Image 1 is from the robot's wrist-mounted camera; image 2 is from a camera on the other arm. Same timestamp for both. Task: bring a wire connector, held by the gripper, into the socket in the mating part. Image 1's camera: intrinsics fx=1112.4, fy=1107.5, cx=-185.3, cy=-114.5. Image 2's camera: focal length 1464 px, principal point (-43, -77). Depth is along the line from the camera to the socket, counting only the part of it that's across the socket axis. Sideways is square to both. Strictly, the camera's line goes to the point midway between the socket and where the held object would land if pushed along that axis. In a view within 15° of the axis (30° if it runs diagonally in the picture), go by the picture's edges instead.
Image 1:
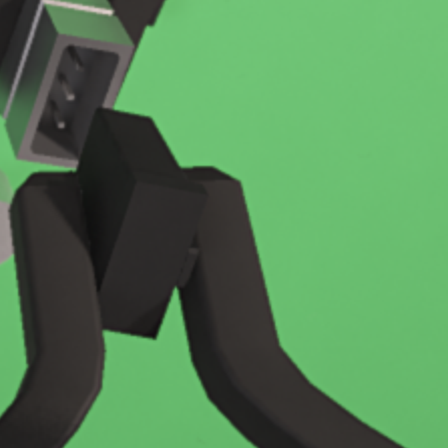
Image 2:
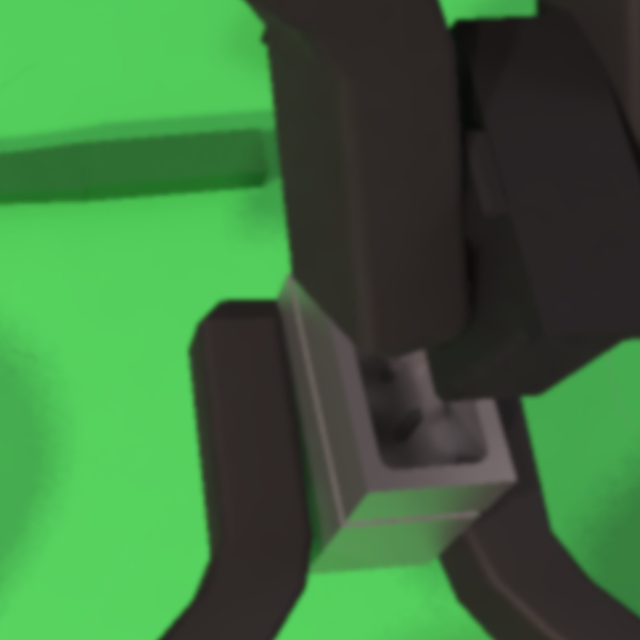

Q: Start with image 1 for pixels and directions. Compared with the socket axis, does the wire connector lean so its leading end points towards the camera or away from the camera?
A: Away
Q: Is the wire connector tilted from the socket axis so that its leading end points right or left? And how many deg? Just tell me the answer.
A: 0 deg
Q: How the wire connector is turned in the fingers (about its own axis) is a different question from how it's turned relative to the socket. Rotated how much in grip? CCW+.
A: -14°
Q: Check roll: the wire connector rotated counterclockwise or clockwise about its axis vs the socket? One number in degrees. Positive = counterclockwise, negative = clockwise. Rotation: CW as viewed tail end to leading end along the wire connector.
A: 0
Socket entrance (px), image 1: (74, 104)
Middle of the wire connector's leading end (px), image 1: (105, 170)
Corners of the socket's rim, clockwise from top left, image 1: (65, 43), (121, 53), (82, 161), (28, 153)
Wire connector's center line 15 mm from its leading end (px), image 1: (141, 251)
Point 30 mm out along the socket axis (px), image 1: (150, 271)
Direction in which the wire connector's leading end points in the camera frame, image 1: [0.01, -0.29, 0.96]
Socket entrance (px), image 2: (406, 346)
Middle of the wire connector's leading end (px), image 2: (457, 269)
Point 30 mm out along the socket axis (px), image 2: (536, 145)
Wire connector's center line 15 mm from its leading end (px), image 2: (552, 177)
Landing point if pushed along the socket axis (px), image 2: (406, 347)
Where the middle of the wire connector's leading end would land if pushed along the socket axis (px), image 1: (74, 103)
